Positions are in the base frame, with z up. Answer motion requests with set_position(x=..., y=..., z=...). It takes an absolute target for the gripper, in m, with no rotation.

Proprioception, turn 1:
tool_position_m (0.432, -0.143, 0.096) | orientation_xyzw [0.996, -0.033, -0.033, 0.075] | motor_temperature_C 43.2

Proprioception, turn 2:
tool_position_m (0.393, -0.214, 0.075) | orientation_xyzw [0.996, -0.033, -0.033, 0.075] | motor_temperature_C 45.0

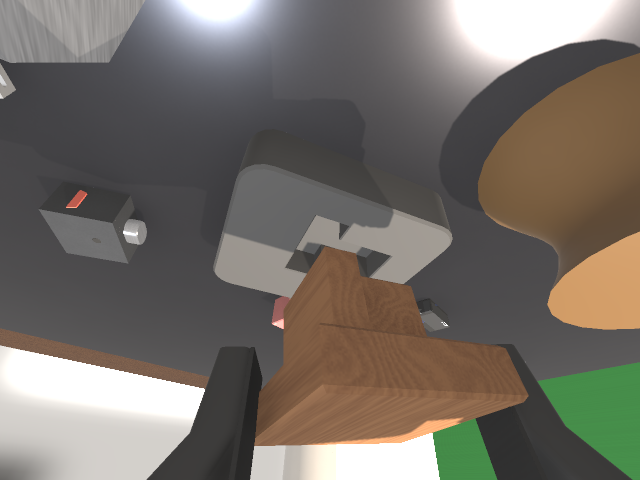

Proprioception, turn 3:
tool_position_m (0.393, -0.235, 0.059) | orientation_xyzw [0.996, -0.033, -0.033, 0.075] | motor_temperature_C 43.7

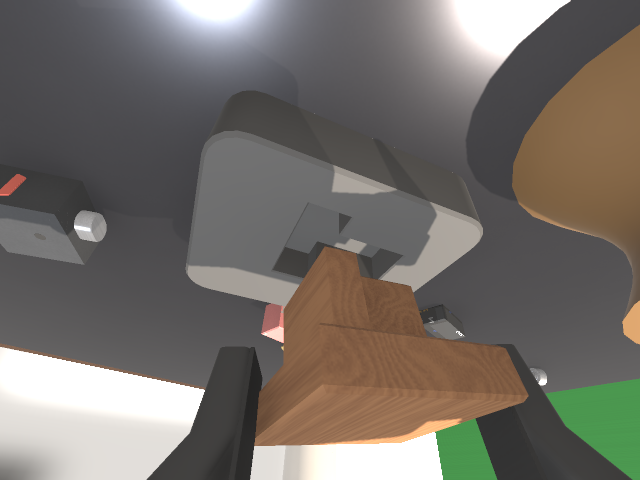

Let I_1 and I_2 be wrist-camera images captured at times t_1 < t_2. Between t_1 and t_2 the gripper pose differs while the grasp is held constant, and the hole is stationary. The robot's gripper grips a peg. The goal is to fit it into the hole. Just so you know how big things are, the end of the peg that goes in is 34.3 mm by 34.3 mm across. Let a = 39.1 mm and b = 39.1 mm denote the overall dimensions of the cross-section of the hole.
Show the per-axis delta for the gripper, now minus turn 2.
(0.000, -0.021, -0.016)
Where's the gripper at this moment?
(0.393, -0.235, 0.059)
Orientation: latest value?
[0.996, -0.033, -0.033, 0.075]
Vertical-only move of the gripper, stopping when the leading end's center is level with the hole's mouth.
set_position(x=0.393, y=-0.235, z=0.045)
